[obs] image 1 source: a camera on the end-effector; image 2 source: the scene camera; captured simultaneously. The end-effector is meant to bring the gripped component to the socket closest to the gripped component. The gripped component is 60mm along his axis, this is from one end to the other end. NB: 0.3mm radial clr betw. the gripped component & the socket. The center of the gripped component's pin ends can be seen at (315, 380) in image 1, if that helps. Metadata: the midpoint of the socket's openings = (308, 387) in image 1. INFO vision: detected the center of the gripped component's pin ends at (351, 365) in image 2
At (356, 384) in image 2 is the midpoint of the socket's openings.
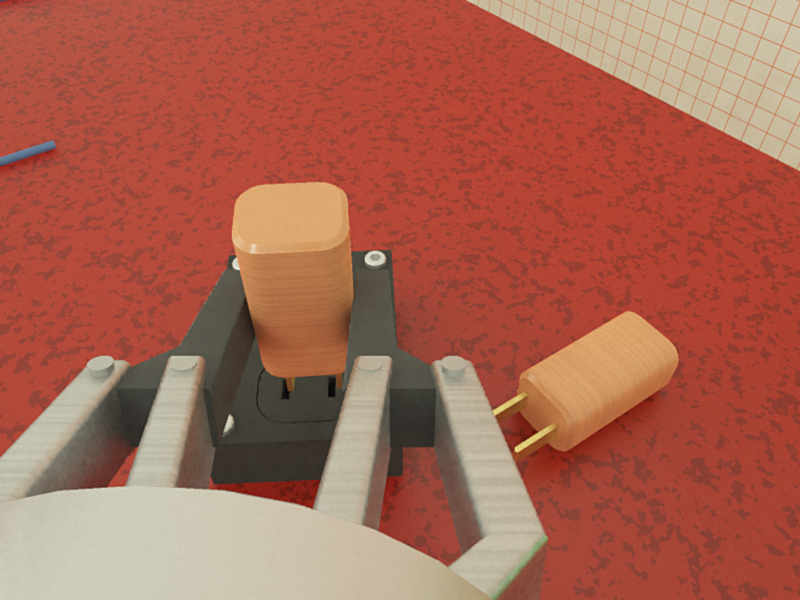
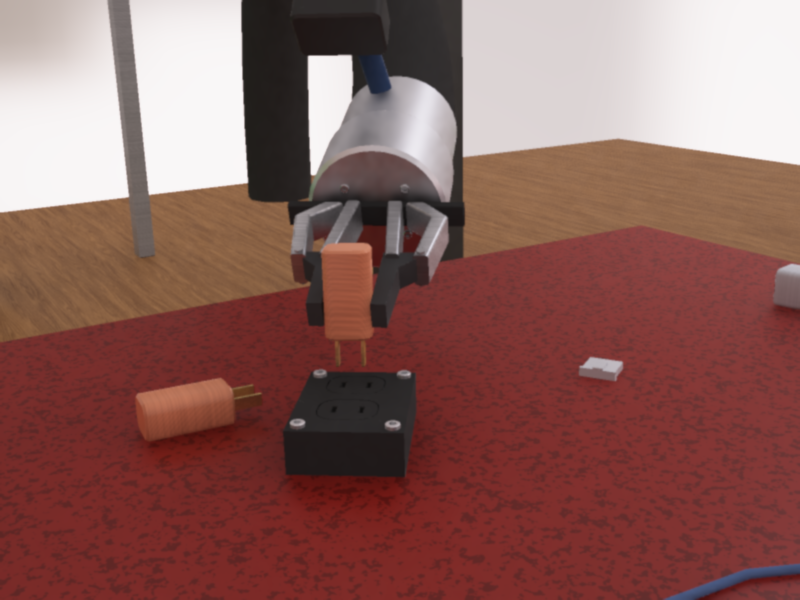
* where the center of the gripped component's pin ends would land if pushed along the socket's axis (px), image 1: (318, 398)

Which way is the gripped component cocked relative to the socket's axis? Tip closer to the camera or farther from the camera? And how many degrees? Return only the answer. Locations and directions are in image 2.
2 deg closer

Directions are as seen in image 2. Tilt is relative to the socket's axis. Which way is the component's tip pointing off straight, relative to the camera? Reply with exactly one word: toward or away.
toward

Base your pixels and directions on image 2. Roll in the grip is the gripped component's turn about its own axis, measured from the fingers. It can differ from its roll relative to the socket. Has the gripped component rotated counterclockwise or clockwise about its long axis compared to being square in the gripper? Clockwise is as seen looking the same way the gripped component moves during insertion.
counterclockwise
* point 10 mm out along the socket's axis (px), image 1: (305, 365)
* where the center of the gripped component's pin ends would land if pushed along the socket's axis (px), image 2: (351, 381)
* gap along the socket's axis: 8.6 mm
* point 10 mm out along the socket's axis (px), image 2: (355, 365)
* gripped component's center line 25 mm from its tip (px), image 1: (306, 321)
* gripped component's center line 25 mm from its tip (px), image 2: (349, 316)

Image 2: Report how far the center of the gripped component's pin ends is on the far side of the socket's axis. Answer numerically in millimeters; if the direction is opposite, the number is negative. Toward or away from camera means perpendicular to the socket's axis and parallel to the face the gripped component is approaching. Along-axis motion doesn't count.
4.3

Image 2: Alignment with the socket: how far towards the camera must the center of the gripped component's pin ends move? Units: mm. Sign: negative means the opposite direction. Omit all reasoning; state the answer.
4.3

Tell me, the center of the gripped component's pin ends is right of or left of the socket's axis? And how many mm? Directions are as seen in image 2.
2.1 mm left

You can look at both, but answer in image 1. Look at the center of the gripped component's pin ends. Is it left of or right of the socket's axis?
right

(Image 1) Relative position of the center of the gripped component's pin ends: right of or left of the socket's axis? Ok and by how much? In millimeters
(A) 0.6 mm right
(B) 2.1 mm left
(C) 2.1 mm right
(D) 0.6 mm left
C

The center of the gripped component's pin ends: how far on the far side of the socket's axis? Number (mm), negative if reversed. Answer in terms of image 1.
-4.4
